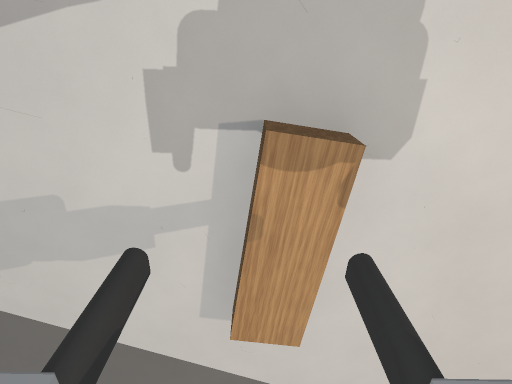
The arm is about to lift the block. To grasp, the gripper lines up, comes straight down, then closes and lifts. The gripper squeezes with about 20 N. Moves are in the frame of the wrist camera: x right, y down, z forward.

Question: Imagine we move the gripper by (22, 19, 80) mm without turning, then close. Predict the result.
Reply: It's held firmly, and lifts cleanly.

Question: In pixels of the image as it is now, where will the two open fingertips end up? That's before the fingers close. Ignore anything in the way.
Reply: (227, 260) and (339, 263)

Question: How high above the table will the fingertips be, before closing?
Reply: 3 mm
